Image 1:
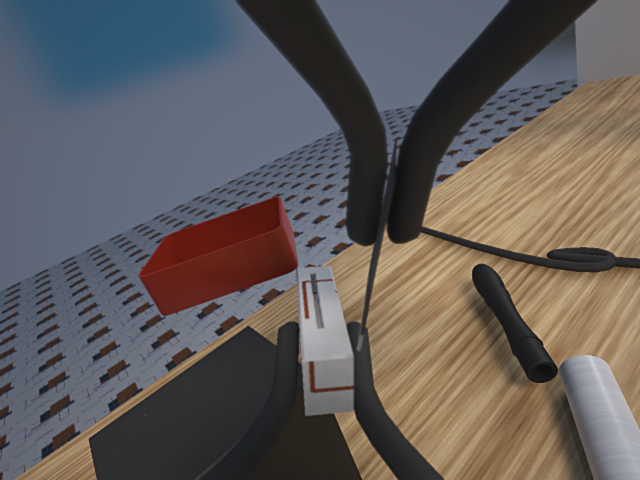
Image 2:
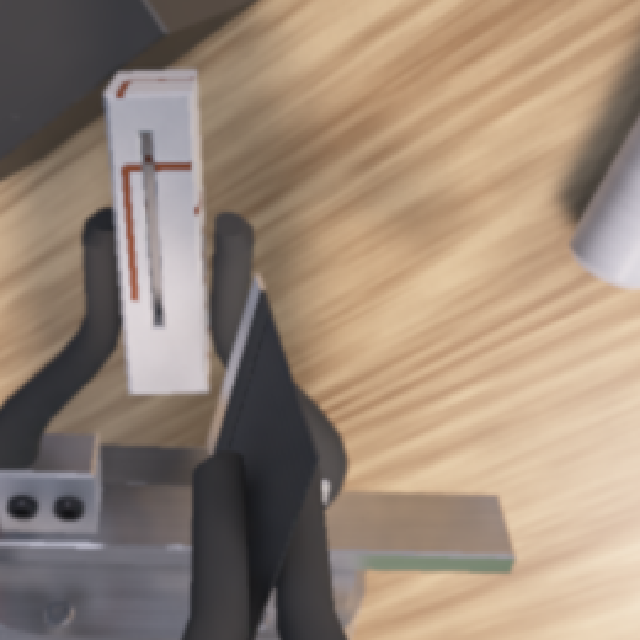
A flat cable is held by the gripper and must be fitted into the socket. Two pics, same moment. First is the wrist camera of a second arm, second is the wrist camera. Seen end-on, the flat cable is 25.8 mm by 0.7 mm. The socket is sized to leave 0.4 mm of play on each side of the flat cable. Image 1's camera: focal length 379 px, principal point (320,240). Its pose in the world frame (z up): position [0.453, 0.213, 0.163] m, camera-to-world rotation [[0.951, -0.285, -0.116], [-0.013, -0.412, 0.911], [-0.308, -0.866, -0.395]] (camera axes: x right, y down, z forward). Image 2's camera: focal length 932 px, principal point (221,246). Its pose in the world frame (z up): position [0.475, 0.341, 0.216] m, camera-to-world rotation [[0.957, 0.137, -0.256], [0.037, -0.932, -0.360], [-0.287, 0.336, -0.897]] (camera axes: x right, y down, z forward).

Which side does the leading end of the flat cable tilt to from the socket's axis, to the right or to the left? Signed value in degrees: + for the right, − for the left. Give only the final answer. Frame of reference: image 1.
-8

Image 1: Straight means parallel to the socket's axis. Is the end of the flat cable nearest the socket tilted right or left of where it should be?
left

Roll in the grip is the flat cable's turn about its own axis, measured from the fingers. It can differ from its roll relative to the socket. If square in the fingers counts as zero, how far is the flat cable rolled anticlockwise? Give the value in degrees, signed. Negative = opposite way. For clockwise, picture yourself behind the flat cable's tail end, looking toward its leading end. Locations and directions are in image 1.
-16

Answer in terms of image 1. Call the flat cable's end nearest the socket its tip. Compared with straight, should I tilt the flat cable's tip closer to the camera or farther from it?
Closer to the camera.

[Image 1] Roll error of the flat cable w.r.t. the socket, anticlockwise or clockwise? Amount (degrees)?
Clockwise, 16°

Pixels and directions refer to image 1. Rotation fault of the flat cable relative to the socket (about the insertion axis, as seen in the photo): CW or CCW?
CW

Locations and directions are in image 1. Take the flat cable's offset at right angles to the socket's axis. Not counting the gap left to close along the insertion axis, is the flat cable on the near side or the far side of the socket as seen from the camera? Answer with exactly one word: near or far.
near

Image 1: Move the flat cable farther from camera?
Yes
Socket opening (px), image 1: (315,297)
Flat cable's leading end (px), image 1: (364,309)
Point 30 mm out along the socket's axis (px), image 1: (311,188)
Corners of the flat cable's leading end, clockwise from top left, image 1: (367,278), (369,279), (360,349), (357,348)
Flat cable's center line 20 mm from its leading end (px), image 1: (380,231)
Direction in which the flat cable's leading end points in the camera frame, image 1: [-0.10, 0.87, 0.48]
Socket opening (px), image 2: (152,234)
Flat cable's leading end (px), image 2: (232,361)
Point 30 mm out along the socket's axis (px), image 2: (128,334)
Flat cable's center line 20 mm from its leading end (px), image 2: (256,461)
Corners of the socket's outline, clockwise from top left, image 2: (139,133), (151,132), (164,327), (152,327)
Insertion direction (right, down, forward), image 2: [0.01, -0.35, 0.94]
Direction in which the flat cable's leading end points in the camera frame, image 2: [-0.12, -0.44, 0.89]
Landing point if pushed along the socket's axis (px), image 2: (232,341)
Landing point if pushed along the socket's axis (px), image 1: (363,331)
